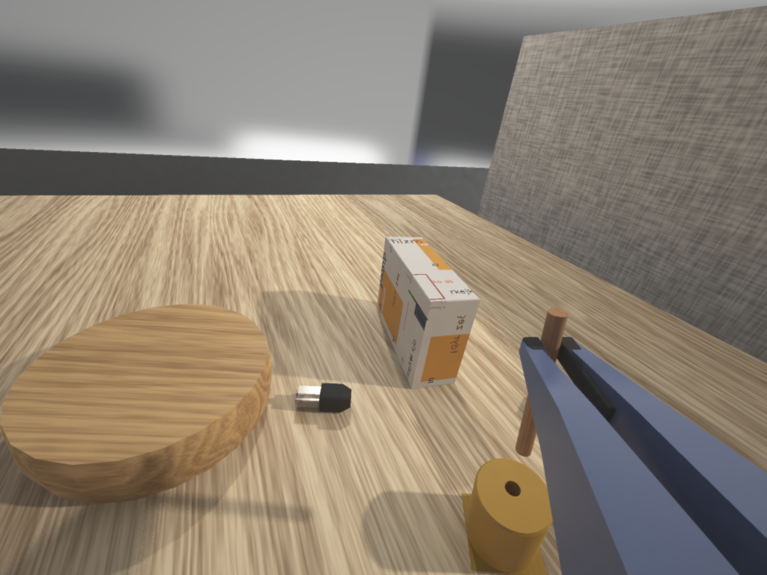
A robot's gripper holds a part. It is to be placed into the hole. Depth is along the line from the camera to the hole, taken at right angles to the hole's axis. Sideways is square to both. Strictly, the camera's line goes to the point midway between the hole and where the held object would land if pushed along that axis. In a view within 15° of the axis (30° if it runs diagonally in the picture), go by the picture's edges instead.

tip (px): [523, 450]
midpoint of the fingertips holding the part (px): [545, 344]
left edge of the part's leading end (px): [515, 446]
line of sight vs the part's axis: 43°
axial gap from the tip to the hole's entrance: 2.51 cm
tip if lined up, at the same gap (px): [524, 453]
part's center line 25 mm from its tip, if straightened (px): [537, 408]
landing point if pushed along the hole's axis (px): [511, 484]
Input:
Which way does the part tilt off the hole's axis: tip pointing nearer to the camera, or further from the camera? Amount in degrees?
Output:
3° nearer
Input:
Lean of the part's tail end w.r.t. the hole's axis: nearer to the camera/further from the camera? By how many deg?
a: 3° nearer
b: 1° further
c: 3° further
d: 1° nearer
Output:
c
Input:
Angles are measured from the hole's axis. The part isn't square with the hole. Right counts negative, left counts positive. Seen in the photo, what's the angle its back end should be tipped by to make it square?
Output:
-3°
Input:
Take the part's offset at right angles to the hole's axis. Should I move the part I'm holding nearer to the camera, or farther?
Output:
I should move it nearer.
